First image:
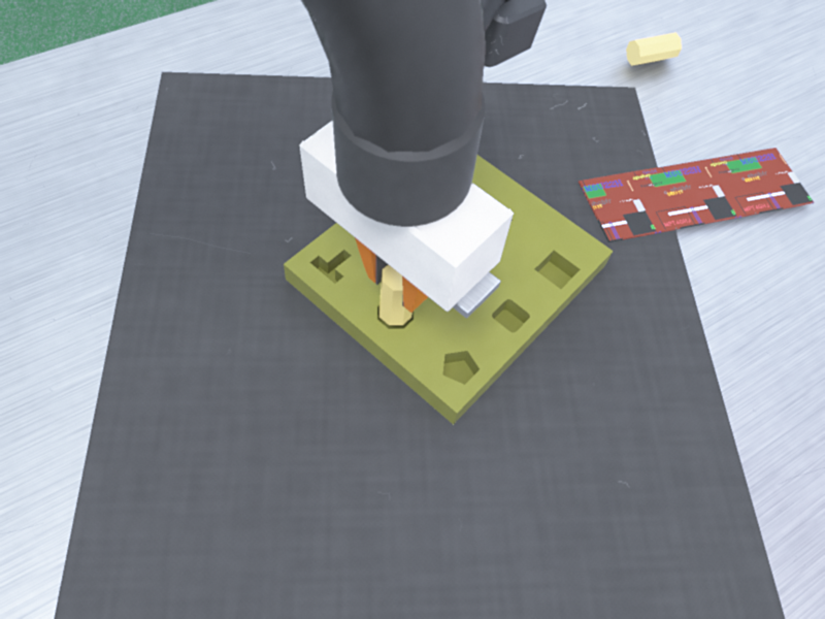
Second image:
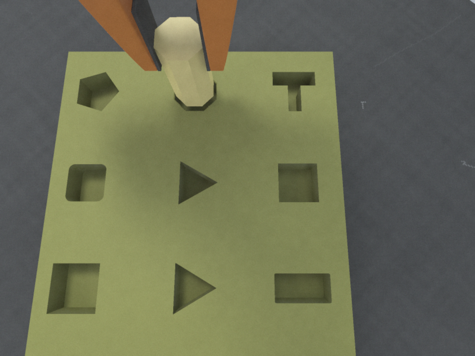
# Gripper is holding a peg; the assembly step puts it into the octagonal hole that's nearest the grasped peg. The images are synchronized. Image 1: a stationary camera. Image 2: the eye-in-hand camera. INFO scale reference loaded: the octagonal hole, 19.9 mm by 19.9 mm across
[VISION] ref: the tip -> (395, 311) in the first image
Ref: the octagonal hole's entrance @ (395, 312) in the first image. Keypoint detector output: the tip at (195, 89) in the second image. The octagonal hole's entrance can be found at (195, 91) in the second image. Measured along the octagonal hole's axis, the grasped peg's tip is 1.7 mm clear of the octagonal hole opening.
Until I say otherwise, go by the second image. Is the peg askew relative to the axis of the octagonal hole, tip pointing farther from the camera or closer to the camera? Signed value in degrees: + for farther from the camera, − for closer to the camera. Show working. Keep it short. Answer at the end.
If it were straight, the peg would be seen about 30° from end-on
It's seen about 30° from end-on
Its top leans 30 - 30 = 0°
Final answer: 0
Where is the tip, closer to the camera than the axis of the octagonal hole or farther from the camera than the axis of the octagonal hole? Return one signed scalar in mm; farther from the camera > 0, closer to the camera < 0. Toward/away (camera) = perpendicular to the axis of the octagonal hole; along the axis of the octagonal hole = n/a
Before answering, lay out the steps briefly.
The second image: tip at (195, 89), octagonal hole at (195, 91)
The first image: tip at (395, 311), octagonal hole at (395, 312)
Let g be the gap along the axis, d the offset away from the second image's camera, and s the offset to the right in the second image
s ≈ 0.1 mm
In the second image it looks 1.0 mm out along the axis: 0.49 g + 0.87 d = 1.0
In the first image it looks 0.8 mm out along the axis: 0.51 g - 0.81 d + 0.29 s = 0.8
Solving: g = 1.8 mm, d = 0.2 mm
Final answer: 0.2
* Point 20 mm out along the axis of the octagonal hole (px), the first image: (397, 293)
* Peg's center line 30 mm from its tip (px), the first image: (398, 282)
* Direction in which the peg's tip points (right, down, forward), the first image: [-0.08, 0.51, 0.86]
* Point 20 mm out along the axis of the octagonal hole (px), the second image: (188, 67)
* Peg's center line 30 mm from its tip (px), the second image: (182, 49)
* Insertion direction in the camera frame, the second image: [0.00, 0.21, 0.98]
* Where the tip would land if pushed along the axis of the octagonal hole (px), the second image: (195, 90)
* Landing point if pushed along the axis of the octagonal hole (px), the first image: (395, 312)
